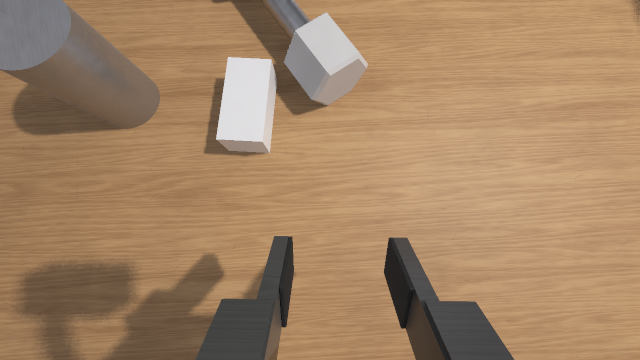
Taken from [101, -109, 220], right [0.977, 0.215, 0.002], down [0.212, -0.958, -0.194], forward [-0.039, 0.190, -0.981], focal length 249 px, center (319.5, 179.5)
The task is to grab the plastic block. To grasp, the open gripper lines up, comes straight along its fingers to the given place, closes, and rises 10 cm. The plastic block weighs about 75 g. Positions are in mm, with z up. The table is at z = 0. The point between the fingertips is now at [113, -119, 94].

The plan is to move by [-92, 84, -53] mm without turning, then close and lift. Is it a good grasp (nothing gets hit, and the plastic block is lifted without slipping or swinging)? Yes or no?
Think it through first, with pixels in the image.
Open fingertips: [210, 111] and [268, 112]
Their height above the table: 41 mm
Way in: clear.
Between the pads: nothing. They close 6 mm short of it.
Answer: No
